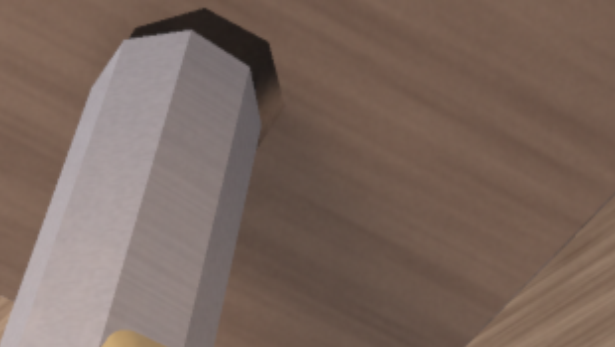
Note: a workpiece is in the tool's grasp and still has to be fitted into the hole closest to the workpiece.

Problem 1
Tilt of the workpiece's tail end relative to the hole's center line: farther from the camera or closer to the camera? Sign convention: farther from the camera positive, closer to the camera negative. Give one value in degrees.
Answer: 8
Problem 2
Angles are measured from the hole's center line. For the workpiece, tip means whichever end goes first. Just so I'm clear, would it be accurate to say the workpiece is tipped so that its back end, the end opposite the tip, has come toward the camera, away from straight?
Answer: No
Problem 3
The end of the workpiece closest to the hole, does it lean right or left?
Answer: It leans right.
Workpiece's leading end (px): (176, 106)
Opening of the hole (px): (193, 96)
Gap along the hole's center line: 2.2 mm
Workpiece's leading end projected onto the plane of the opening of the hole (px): (178, 93)
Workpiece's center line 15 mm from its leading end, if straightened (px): (157, 204)
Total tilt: 9°
